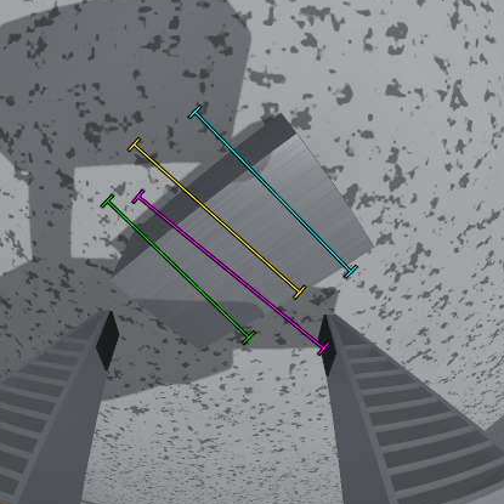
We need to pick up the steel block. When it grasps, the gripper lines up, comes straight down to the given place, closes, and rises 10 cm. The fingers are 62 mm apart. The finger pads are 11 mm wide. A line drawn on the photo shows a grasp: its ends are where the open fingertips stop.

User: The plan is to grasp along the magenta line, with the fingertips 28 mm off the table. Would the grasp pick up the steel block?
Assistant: No
